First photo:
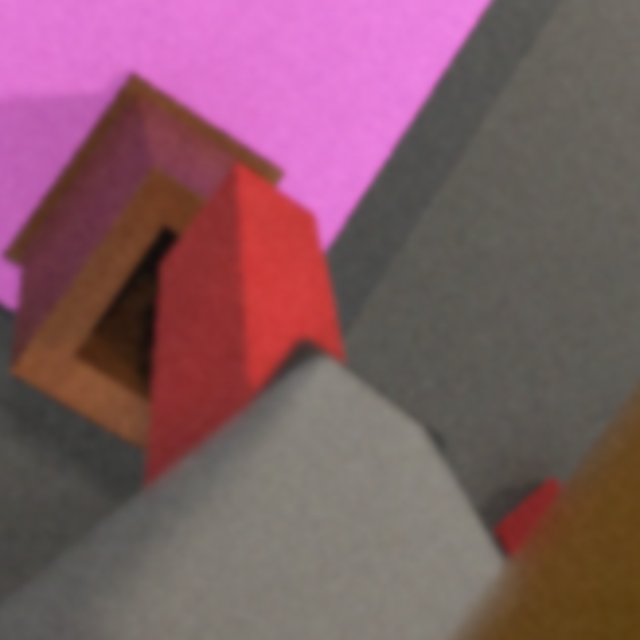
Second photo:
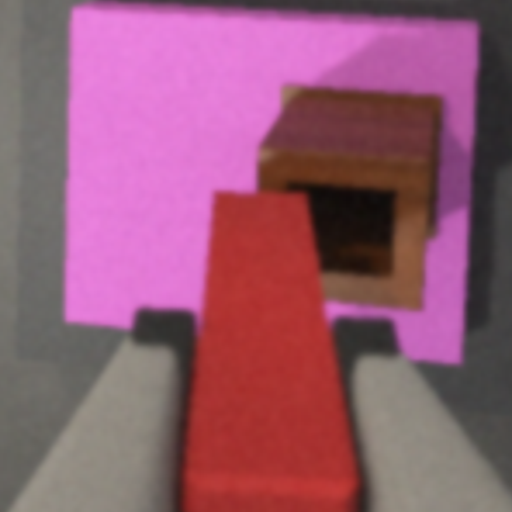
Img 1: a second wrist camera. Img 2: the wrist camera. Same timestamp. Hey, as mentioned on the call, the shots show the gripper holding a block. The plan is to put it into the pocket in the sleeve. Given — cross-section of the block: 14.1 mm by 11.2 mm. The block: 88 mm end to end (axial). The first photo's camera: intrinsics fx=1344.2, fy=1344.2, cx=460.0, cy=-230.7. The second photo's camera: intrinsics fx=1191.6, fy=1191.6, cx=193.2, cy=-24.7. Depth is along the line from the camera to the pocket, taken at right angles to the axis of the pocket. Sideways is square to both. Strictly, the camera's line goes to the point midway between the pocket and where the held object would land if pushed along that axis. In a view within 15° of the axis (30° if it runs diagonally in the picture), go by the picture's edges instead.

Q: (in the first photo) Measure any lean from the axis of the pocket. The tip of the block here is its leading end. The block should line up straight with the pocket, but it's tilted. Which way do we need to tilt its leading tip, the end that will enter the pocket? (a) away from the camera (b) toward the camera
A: a
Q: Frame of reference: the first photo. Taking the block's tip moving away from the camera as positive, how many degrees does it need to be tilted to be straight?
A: 6°
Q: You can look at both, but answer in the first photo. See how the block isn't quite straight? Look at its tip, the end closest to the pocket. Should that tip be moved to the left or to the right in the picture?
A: Left
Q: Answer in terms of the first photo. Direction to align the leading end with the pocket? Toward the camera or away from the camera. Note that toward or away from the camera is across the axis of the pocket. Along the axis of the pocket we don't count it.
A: Away
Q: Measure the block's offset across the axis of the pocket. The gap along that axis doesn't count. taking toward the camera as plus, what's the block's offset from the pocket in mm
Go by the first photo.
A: +7.4 mm
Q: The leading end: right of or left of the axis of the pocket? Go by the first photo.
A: Right
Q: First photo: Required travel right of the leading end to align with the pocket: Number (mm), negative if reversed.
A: -9.9
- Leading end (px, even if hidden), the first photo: (239, 234)
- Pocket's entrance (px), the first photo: (170, 321)
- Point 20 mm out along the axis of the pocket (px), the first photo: (184, 392)
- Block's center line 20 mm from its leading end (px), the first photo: (244, 320)
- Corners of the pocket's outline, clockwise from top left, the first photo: (163, 223), (264, 287), (176, 418), (72, 356)
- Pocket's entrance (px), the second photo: (339, 229)
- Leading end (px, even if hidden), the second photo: (257, 225)
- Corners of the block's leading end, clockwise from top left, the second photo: (219, 194), (298, 198), (296, 256), (217, 253)
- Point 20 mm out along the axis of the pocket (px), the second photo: (327, 271)
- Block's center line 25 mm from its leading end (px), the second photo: (259, 281)
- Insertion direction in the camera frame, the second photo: [0.20, -0.08, 0.98]
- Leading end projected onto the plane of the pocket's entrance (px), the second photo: (260, 220)
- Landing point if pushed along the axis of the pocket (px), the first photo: (236, 227)
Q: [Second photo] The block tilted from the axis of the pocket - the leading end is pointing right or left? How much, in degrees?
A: 9° left
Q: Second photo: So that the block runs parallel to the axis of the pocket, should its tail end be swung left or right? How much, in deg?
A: 9° left
